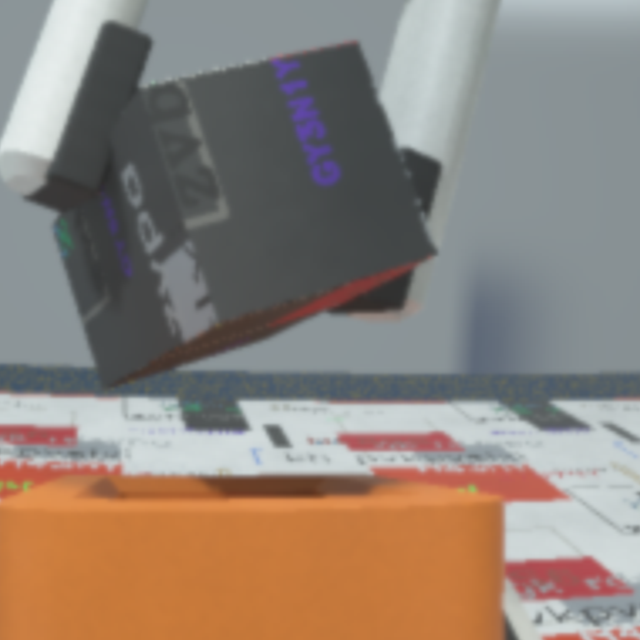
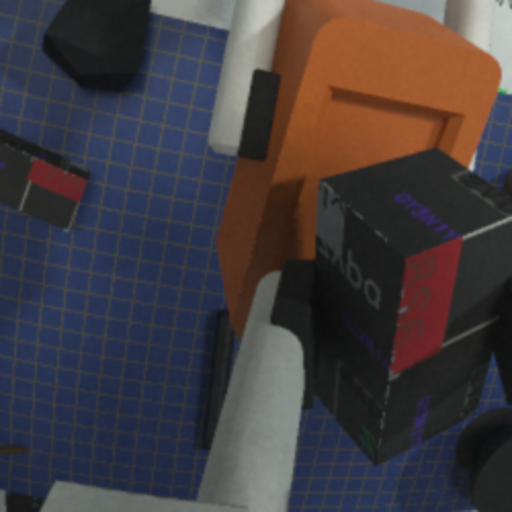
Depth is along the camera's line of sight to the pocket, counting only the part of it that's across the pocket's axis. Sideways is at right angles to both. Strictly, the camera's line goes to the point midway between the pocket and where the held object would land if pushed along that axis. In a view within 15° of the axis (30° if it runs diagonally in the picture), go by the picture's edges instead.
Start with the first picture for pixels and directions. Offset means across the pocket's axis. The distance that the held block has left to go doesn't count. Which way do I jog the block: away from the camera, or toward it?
toward
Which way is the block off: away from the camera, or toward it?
away
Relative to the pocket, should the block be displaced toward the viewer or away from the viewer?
Toward the viewer
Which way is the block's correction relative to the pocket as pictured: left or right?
Left
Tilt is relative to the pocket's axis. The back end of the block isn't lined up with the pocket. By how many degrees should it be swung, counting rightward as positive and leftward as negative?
+18°
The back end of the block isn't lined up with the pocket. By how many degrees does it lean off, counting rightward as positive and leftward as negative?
-18°
